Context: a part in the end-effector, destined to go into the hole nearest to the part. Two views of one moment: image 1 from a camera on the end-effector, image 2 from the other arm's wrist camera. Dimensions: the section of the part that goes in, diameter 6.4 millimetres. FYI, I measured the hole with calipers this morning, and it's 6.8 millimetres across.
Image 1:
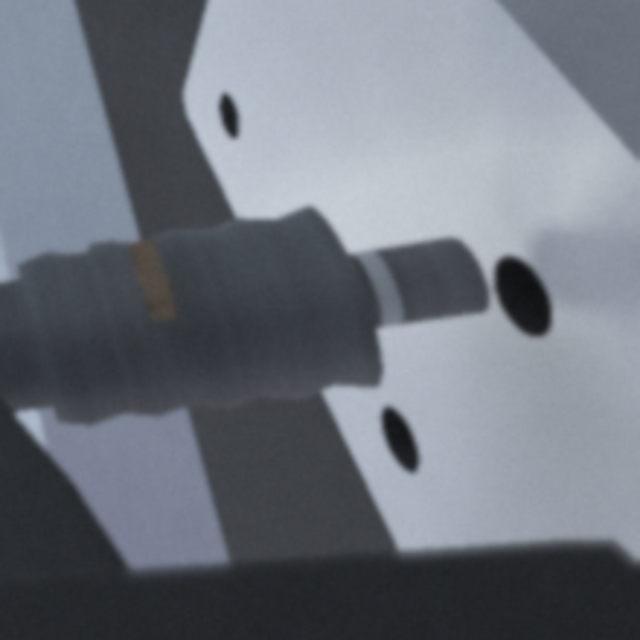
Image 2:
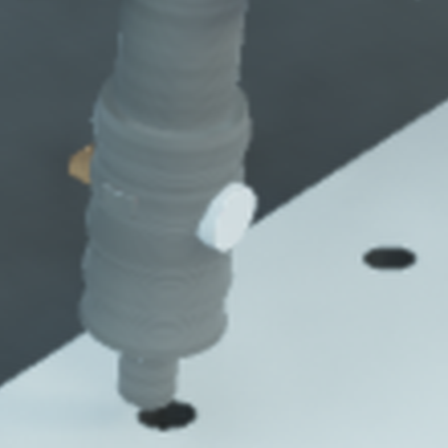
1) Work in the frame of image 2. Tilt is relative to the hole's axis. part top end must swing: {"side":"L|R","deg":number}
{"side":"L","deg":7}
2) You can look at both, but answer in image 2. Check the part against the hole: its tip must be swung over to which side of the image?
Right
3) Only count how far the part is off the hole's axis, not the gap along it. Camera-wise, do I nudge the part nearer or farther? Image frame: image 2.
farther
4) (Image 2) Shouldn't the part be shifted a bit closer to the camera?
No
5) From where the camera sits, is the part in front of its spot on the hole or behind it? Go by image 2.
in front
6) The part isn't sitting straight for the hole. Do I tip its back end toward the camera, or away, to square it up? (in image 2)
Away
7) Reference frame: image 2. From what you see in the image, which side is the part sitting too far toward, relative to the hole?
The left
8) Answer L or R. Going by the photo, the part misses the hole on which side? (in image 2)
L
